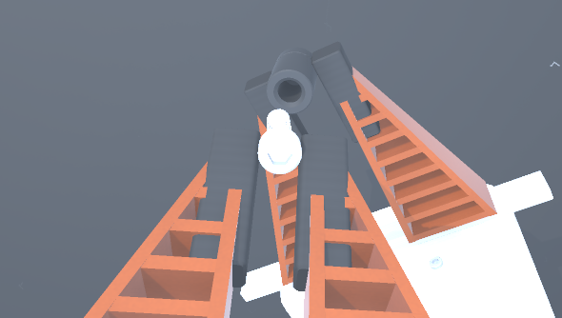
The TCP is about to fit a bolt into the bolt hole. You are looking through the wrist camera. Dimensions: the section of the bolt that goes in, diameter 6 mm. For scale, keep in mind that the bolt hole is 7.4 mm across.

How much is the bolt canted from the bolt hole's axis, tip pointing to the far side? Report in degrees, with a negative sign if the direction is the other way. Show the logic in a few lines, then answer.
Tip at (278, 119)
20 mm back along its center line: (279, 143)
If it were straight, that would be at (266, 156)
The difference has a component of 15.2 px to the near side
At about 3.93 px/mm, that's 15.2 / 3.93 = 3.9 mm
Its back end leans asin(3.9 / 20) = 11° that way, so its tip points to the far side
Answer: 11
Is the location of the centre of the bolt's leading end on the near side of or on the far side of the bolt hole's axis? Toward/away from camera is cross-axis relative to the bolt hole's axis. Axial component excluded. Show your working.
Tip at (278, 119), bolt hole at (289, 92)
Gap along the axis ≈ 29.5 mm
Pushed straight in, it lands at (291, 80)
Its miss has a component of 12.7 px to the near side
Scale that way ≈ 3.05 px/mm
Offset = 12.7 / 3.05 = 4.2 mm
Answer: Near side
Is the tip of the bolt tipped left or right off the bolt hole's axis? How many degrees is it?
Left, 5 deg
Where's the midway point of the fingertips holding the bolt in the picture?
(280, 144)
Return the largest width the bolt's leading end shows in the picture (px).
23 px
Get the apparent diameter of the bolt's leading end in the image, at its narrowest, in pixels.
21 px
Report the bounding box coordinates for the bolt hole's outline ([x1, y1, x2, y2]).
[277, 81, 301, 103]
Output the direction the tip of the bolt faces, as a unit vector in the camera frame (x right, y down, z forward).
[-0.08, -0.27, 0.96]
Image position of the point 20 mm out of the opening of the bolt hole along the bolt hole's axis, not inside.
(281, 119)
